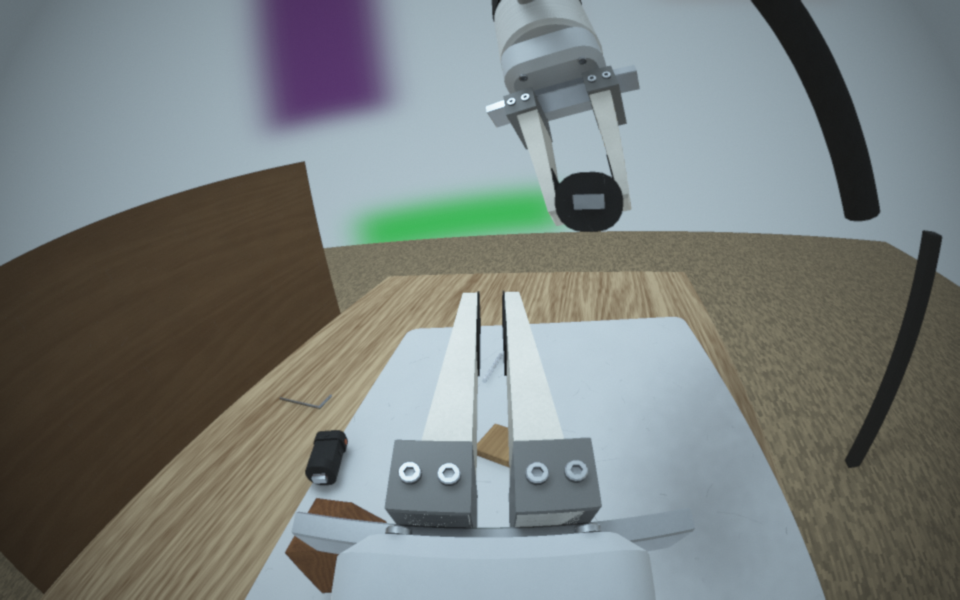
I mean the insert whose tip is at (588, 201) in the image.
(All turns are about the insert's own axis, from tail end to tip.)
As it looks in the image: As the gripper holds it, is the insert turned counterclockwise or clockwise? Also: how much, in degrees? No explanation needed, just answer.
clockwise, 11°
